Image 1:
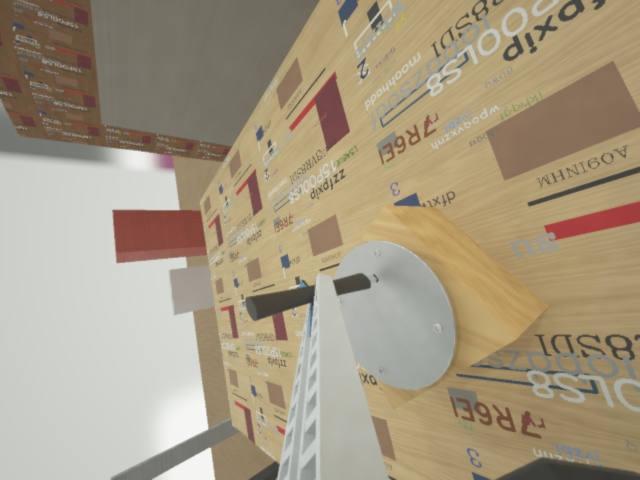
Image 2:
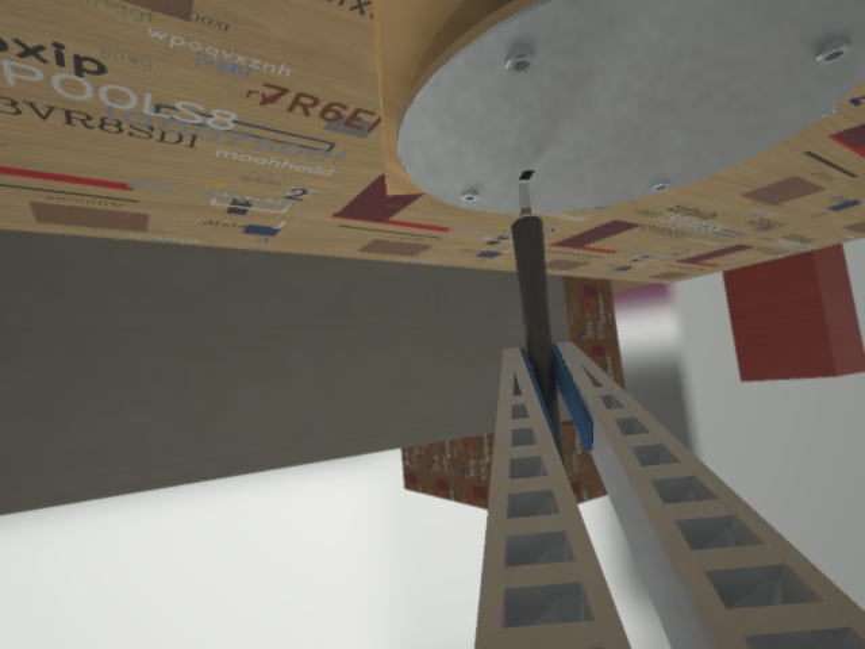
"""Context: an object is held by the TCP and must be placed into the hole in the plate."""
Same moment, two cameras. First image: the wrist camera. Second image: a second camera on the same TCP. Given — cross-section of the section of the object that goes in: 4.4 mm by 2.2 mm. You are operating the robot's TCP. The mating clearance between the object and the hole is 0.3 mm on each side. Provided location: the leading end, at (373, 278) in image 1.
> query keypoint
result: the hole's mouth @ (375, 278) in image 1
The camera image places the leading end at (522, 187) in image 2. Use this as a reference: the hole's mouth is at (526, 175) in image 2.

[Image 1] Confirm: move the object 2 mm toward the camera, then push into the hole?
Not yet. That move goes the wrong way. Twist the object 10° clockwise, as seen from its rear end. Move the object 2 mm away from the camera. Then guide it straight in.

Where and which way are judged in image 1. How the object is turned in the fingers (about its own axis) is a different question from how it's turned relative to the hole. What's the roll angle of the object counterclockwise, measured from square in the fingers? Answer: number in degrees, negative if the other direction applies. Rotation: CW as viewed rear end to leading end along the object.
2
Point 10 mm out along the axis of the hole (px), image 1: (364, 280)
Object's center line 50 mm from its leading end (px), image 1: (306, 294)
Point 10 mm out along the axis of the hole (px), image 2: (531, 216)
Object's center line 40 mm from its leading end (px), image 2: (540, 359)
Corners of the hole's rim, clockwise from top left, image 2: (523, 170), (535, 170), (529, 179), (518, 180)
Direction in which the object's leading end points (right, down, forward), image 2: [-0.07, -0.99, 0.14]
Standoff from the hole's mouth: 3 mm
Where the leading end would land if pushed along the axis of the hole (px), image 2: (521, 174)
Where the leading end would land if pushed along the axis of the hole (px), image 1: (377, 277)
